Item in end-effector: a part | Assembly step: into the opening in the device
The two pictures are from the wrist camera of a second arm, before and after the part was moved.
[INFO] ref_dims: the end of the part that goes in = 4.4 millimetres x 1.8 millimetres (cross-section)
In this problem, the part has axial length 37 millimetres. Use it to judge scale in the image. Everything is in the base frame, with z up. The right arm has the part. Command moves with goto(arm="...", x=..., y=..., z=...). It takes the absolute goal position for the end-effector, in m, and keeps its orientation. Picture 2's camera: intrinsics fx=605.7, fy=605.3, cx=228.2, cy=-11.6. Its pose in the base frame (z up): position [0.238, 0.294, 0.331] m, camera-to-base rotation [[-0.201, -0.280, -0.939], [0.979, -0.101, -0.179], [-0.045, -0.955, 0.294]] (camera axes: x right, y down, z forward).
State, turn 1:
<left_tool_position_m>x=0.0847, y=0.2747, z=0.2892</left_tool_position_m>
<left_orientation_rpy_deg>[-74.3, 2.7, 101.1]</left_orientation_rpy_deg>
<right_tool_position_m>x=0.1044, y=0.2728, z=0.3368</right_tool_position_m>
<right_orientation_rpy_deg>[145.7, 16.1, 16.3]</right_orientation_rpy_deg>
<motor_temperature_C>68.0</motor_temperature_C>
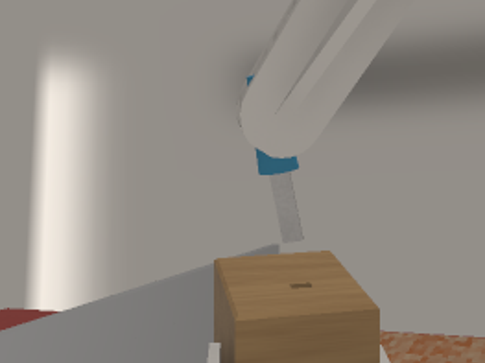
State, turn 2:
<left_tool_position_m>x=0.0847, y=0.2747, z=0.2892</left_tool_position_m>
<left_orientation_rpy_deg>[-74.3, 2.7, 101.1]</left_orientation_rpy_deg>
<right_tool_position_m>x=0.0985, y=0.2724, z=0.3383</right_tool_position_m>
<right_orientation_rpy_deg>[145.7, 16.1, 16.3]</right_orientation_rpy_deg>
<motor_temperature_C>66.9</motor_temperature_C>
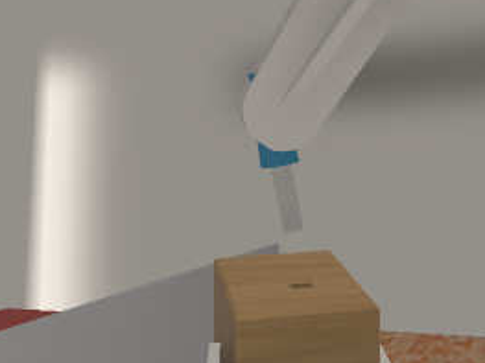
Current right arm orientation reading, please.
[145.7, 16.1, 16.3]
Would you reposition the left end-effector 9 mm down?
goto(arm="left", x=0.0847, y=0.2747, z=0.2802)
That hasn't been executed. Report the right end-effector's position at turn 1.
x=0.1044, y=0.2728, z=0.3368
